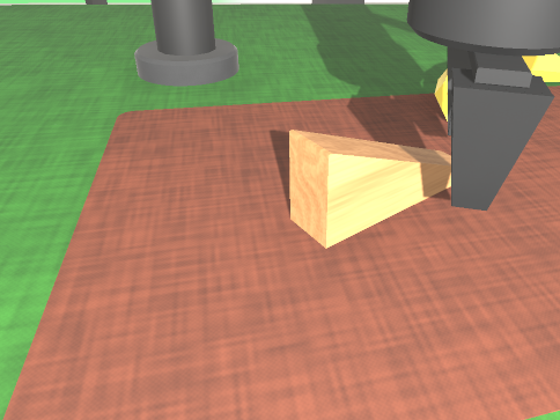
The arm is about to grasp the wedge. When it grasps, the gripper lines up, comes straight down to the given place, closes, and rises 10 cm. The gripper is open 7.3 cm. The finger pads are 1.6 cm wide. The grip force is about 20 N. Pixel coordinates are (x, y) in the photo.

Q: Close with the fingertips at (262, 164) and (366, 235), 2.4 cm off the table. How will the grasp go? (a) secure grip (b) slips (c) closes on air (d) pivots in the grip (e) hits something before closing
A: a
